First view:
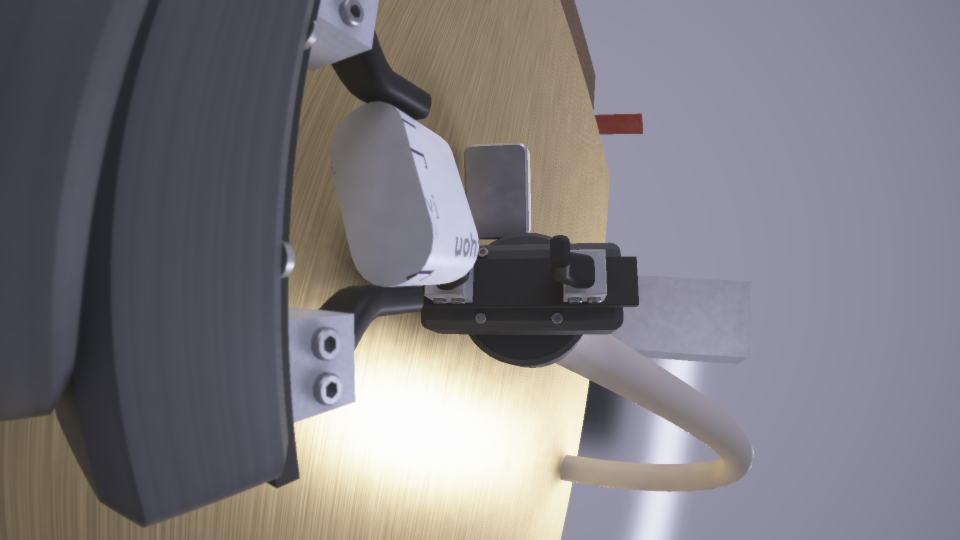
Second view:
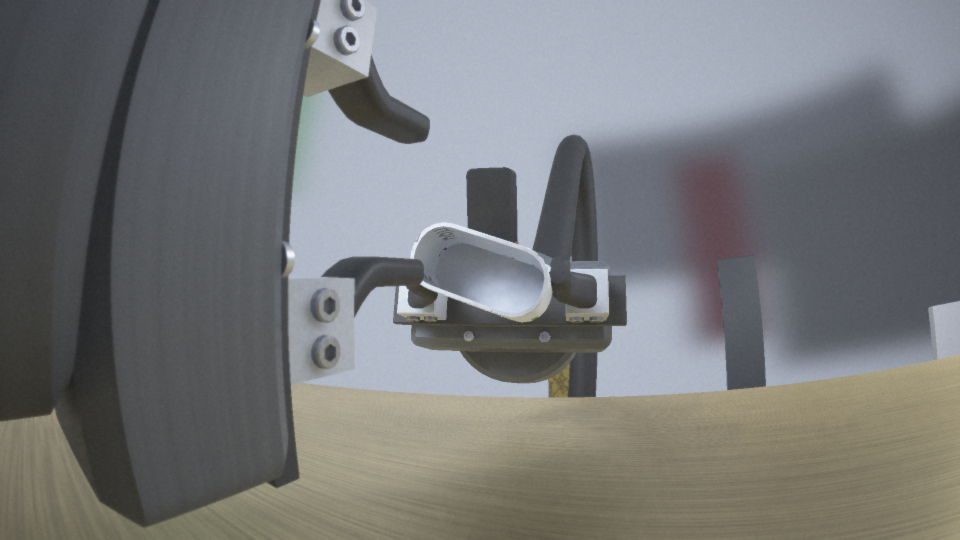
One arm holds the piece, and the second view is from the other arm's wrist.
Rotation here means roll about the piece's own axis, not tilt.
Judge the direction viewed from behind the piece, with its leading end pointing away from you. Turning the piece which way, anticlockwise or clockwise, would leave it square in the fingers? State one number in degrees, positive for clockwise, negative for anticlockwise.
+20
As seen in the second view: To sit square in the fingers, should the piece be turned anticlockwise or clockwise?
anticlockwise
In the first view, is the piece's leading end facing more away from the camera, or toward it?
away
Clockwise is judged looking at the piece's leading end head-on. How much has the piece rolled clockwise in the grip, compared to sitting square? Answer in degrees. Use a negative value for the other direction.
+20
